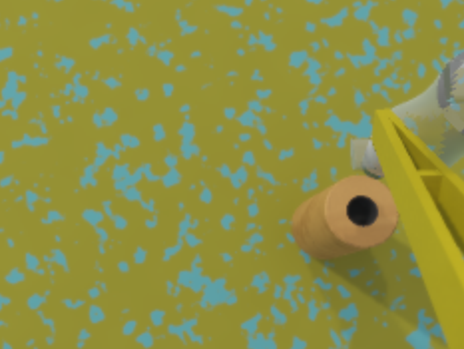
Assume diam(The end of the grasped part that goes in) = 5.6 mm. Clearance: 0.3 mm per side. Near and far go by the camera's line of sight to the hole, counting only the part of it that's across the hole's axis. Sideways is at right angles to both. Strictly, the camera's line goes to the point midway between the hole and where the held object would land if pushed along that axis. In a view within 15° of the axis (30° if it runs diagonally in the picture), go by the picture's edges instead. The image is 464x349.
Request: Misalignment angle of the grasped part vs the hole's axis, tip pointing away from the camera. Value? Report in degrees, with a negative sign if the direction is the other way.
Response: 5
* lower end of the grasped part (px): (375, 165)
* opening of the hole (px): (362, 211)
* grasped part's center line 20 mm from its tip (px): (404, 148)
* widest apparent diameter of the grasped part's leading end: 29 px
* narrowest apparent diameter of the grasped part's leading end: 27 px
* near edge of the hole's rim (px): (349, 217)
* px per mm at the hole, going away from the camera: 4.5
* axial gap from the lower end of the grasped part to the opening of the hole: 15.1 mm
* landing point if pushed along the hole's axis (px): (352, 178)
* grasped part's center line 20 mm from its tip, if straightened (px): (413, 144)
